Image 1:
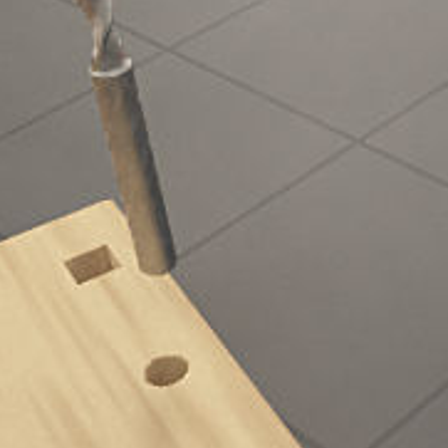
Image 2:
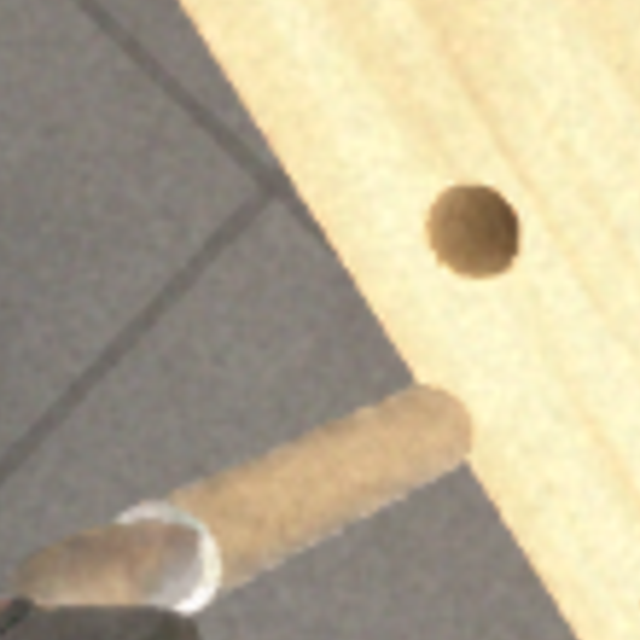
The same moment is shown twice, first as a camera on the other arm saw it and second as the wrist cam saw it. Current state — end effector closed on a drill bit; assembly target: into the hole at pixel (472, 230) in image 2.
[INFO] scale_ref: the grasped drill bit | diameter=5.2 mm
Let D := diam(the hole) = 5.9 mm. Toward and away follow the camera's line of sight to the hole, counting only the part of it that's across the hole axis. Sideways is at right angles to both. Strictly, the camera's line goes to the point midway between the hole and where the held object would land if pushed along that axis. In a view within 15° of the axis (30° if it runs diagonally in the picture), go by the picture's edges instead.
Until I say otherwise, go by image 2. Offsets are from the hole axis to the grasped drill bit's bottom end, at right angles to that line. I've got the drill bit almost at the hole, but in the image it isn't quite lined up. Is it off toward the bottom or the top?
bottom

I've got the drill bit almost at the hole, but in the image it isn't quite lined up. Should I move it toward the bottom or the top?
top

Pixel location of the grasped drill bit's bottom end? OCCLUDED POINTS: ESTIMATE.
[433, 427]

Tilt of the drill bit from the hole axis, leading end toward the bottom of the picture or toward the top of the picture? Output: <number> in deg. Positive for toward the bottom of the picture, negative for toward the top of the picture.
0

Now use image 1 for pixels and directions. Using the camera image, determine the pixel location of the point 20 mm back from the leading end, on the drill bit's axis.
[130, 149]

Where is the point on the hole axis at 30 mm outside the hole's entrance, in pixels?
[119, 195]

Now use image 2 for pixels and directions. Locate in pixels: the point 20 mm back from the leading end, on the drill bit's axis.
[286, 499]

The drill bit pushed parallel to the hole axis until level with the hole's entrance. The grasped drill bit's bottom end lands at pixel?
[488, 399]

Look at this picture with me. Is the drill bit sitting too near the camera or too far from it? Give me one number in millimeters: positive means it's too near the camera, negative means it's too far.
-4 mm

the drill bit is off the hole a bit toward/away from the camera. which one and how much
away, 4 mm

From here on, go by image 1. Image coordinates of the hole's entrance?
[166, 370]

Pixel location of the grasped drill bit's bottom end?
[159, 266]

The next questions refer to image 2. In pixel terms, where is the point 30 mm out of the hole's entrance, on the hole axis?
[263, 291]

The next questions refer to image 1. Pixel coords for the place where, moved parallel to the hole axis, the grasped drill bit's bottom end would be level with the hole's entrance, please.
[172, 318]
